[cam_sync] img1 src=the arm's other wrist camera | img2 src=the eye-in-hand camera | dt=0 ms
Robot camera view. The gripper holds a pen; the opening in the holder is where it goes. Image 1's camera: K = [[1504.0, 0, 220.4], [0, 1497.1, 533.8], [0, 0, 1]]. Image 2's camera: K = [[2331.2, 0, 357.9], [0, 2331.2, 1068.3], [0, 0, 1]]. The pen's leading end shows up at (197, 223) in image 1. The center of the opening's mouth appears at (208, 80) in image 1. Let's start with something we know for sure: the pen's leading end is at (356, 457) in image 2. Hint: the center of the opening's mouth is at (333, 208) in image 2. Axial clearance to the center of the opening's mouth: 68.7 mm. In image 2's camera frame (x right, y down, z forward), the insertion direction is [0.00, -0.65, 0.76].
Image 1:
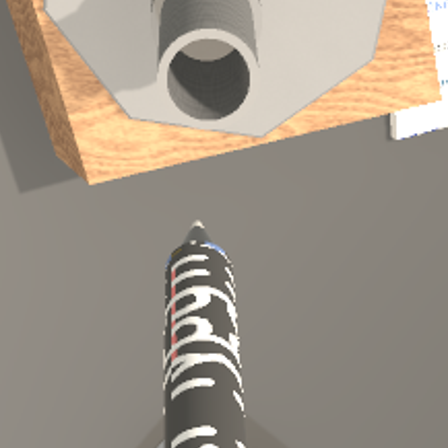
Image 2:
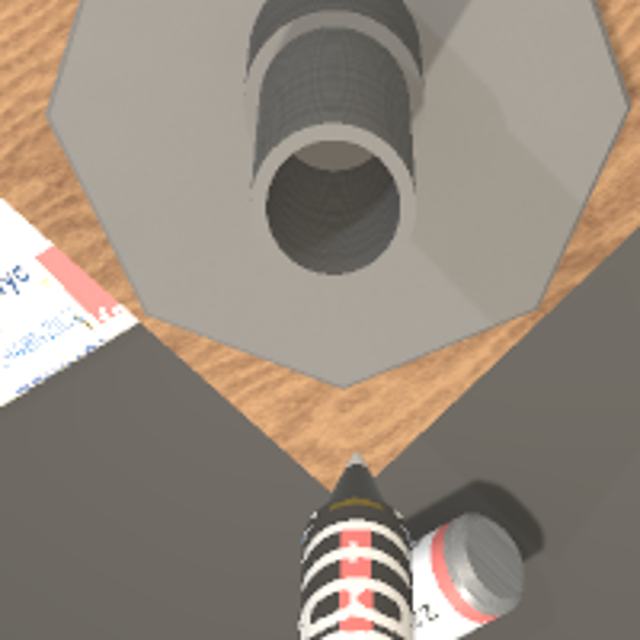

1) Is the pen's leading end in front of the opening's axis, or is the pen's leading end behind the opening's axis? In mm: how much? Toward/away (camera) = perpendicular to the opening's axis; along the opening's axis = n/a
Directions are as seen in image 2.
In front, 0.8 mm

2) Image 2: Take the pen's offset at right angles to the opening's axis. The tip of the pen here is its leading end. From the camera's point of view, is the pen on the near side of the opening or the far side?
The near side.

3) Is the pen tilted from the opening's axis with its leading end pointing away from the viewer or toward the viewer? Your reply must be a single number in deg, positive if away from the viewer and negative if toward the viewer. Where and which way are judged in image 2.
-1

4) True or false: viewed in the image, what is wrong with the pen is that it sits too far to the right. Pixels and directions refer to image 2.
True

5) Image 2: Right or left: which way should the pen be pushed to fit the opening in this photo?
It should be pushed to the left.
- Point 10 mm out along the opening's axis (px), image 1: (209, 98)
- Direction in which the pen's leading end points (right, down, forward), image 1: [-0.03, -0.58, 0.82]
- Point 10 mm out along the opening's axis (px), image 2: (333, 239)
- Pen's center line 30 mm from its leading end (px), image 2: (356, 613)
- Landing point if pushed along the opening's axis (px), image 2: (354, 202)
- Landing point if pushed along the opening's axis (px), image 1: (195, 76)
